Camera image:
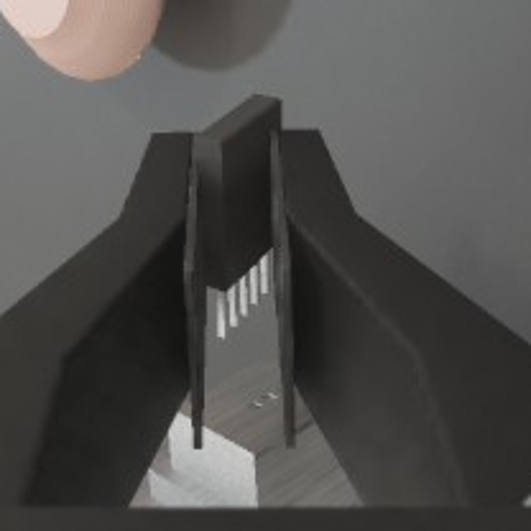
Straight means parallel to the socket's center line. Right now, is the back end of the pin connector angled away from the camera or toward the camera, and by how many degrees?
Toward the camera, 7 degrees

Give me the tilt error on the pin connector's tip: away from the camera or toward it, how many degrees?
Away from the camera, 7°

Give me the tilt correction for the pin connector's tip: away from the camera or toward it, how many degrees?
Toward the camera, 7°

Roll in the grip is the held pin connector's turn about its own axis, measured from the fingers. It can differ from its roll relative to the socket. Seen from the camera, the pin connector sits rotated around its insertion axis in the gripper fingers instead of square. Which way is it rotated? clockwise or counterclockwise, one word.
clockwise

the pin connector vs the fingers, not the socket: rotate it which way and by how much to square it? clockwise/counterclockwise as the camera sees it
counterclockwise, 30°

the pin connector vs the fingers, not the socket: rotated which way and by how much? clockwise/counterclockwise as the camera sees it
clockwise, 30°

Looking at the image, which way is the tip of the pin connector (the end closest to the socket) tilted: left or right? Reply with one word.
left

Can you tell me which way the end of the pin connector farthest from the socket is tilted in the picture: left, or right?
Right

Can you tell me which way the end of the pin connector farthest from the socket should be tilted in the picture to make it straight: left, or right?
Left

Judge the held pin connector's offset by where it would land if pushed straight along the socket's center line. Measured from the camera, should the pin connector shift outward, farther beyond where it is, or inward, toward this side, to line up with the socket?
Outward

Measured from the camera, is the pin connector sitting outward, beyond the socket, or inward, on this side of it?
Inward

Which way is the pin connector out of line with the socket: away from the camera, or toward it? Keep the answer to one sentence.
It is out of line toward the camera.

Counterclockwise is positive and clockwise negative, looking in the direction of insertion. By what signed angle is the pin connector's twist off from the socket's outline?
+16°

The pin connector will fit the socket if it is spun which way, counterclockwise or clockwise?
clockwise

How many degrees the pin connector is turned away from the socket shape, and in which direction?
16° counterclockwise

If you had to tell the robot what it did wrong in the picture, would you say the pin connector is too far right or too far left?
I'd say it's too far left.

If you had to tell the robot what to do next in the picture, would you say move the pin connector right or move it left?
I'd say move it right.

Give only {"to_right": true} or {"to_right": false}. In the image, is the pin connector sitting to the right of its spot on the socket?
{"to_right": false}
